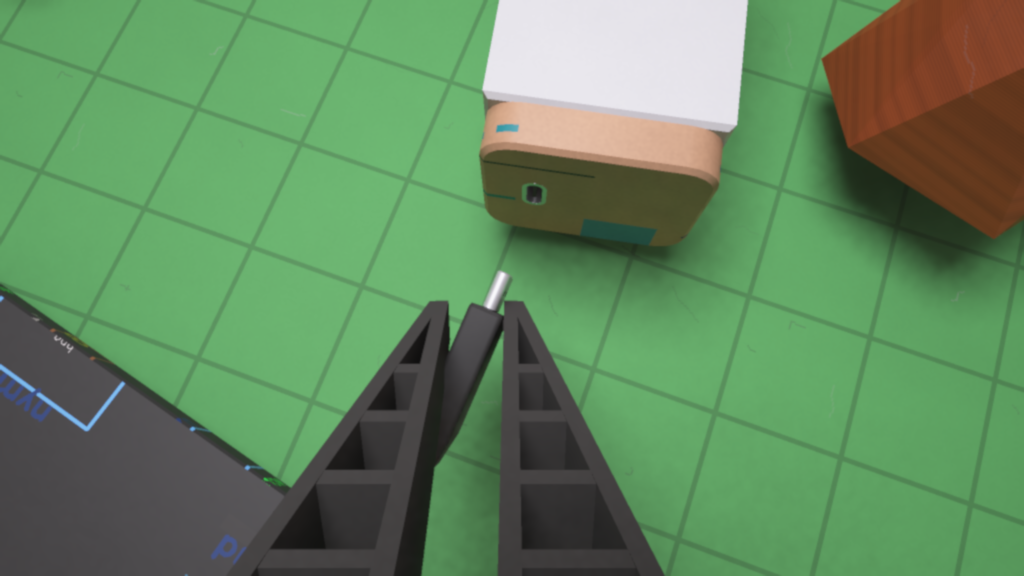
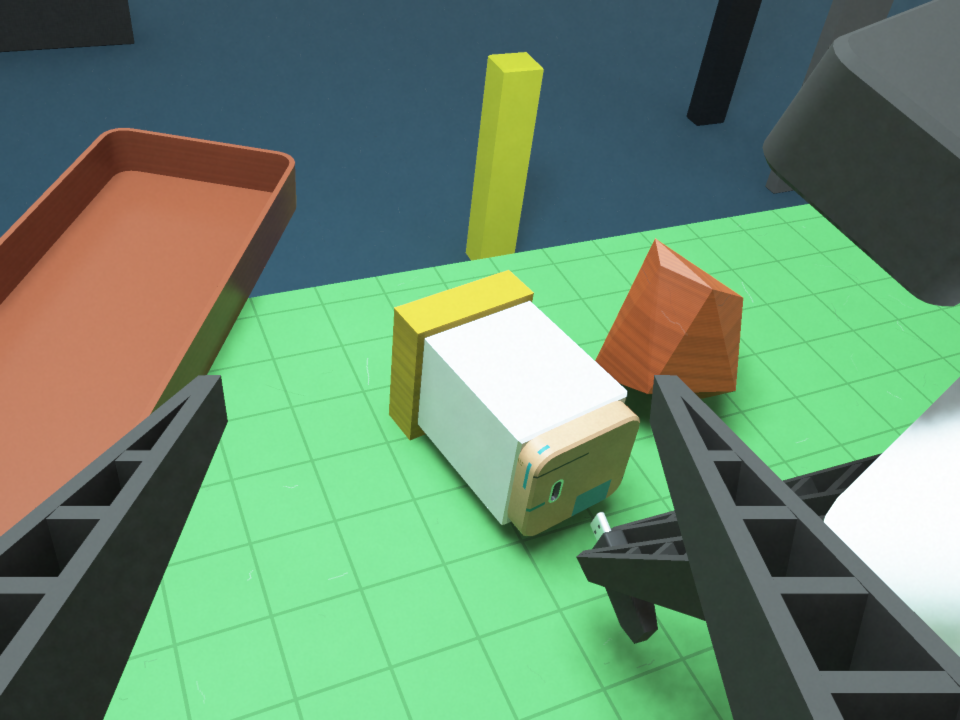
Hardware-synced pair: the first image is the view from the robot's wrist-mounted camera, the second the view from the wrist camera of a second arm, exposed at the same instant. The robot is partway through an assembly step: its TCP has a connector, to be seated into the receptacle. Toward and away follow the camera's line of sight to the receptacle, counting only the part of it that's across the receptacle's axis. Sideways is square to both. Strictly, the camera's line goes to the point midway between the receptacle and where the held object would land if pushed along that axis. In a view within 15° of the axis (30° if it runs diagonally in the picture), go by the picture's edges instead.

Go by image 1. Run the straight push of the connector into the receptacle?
No. Tilt the connector's back end 14° right and 13° closer to the camera, pivoting on its tip. Shift the connector 3 mm right and 10 mm farther from the camera. Then guide it straight in.
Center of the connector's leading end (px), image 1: (506, 274)
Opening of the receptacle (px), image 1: (534, 194)
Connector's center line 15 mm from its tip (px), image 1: (472, 351)
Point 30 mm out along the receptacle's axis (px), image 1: (510, 341)
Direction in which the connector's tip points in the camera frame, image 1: [0.40, -0.92, 0.03]
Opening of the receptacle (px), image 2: (555, 491)
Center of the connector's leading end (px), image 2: (596, 518)
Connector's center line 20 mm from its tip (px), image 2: (623, 581)
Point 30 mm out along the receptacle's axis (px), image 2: (618, 559)
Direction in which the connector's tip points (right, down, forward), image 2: [-0.30, -0.80, 0.52]
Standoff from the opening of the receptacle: 20 mm
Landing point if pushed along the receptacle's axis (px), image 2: (555, 473)
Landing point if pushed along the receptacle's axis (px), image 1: (523, 172)

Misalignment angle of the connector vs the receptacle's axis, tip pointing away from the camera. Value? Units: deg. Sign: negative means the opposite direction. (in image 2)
-2

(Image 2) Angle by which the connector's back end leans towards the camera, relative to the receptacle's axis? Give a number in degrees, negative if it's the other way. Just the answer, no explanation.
-2
